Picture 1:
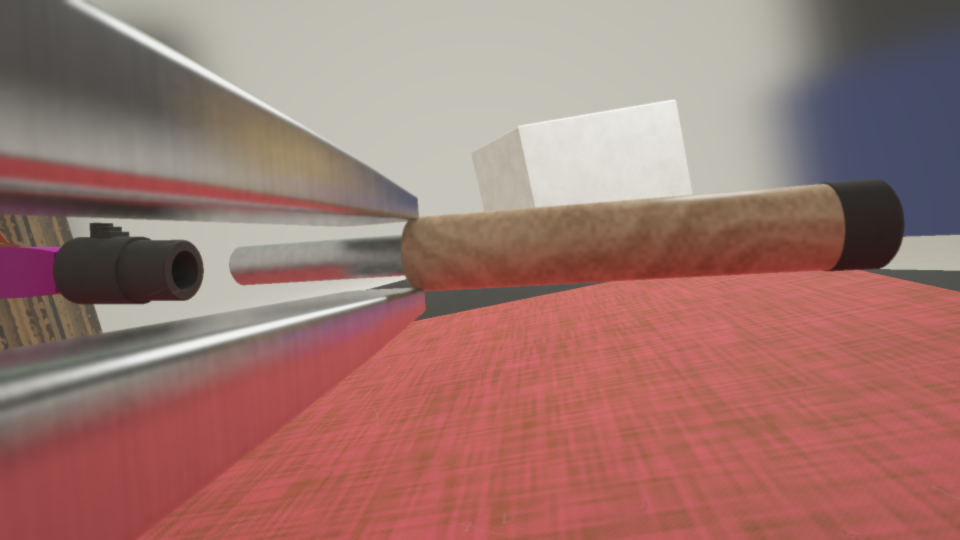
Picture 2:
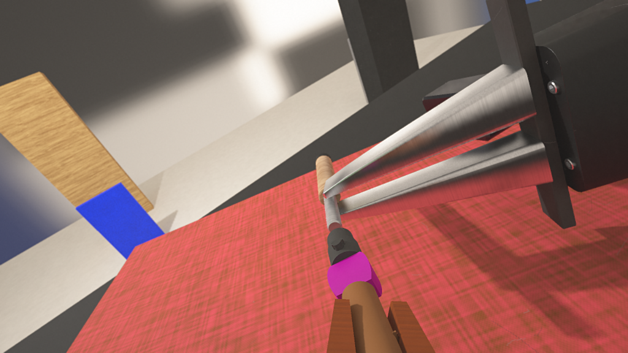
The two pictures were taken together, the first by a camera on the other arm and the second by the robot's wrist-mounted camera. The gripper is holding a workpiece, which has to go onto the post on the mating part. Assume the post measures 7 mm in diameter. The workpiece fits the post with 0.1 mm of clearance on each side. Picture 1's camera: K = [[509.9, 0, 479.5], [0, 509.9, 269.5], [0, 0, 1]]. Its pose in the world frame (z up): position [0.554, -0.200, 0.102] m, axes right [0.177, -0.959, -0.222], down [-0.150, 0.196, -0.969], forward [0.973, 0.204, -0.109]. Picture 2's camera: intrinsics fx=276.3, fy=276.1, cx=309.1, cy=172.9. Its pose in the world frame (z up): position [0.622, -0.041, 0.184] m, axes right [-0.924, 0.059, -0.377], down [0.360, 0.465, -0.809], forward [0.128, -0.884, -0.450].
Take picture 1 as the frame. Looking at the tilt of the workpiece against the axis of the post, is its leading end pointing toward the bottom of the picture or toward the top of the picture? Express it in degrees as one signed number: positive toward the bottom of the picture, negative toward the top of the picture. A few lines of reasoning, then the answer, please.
Leading end at [185, 270]
30 mm back along its center line: [34, 270]
If it were straight, that would be at [49, 279]
The difference has a component of 9.6 px toward the top of the picture
At about 5.28 px/mm, that's 9.6 / 5.28 = 1.8 mm
Its tail end leans asin(1.8 / 30) = 3° that way, so its leading end points toward the bottom of the picture
=> 3
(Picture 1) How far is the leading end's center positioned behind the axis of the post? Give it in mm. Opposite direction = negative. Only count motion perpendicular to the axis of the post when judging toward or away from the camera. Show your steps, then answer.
Picture 1: leading end at [185, 270], post at [239, 266]
Picture 2: leading end at [340, 239], post at [334, 227]
Let g be the gap along the axis, d the offset away from picture 1's camera, and s the offset downward in picture 1
s ≈ 0.1 mm
In picture 1 it looks 9.0 mm out along the axis: 0.81 g - 0.59 d = 9.0
In picture 2 it looks 1.3 mm across the axis (right is positive): -0.95 d + 0.31 s = 1.3
Solving: g = 10.1 mm, d = -1.3 mm
=> -1.3
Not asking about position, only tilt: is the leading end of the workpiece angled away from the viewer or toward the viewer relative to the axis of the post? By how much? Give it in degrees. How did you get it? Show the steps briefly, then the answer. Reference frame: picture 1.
Leading end at [185, 270]
30 mm back along its center line: [34, 270]
If it were straight, that would be at [49, 279]
The difference has a component of 14.7 px toward the viewer
At about 5.43 px/mm, that's 14.7 / 5.43 = 2.7 mm
Its tail end leans asin(2.7 / 30) = 5° that way, so its leading end points away from the viewer
=> away, 5 degrees
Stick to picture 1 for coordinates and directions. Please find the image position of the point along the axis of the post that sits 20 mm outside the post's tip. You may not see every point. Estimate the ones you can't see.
[144, 272]
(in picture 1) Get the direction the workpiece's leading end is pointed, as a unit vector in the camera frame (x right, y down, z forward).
[1.00, 0.00, -0.10]
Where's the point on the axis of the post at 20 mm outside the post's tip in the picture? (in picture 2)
[339, 254]
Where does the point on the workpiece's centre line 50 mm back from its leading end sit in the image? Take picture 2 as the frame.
[372, 337]
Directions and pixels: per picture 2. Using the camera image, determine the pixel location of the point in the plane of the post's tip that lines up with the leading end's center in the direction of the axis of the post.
[337, 226]
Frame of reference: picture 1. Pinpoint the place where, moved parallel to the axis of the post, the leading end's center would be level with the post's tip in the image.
[235, 267]
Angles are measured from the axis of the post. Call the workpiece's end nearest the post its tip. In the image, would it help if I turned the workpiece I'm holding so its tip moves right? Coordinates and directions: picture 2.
Yes
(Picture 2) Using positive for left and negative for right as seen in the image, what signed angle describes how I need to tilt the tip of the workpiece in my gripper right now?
-4°
